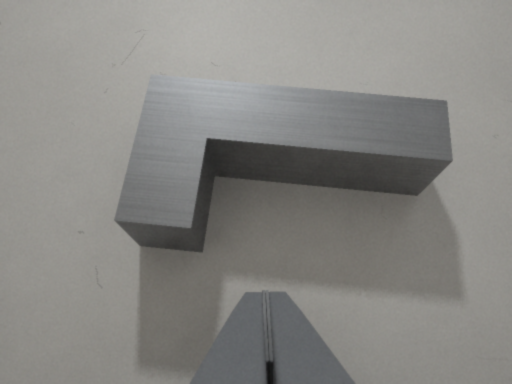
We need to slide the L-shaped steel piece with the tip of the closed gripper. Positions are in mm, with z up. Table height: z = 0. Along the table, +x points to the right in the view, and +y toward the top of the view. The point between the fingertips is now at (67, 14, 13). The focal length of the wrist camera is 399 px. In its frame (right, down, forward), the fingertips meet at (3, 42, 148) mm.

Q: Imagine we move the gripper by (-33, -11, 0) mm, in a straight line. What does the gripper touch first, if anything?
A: Nothing
